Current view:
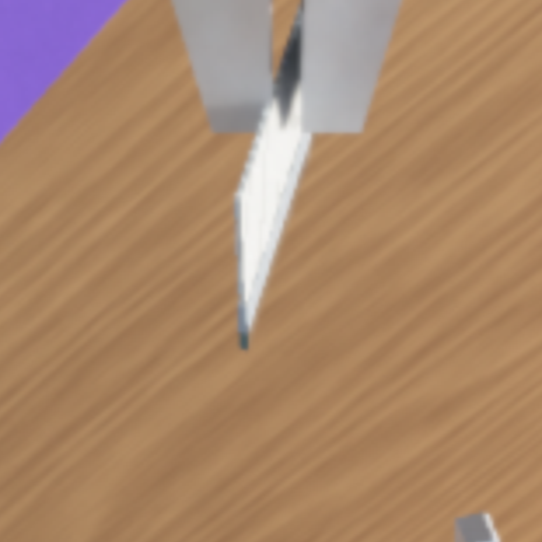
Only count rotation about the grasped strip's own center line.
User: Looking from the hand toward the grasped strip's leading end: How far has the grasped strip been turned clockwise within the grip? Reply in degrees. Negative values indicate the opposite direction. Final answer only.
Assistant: +16
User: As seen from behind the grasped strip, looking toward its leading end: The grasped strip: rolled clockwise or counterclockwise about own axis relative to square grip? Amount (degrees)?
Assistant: Clockwise, 16°
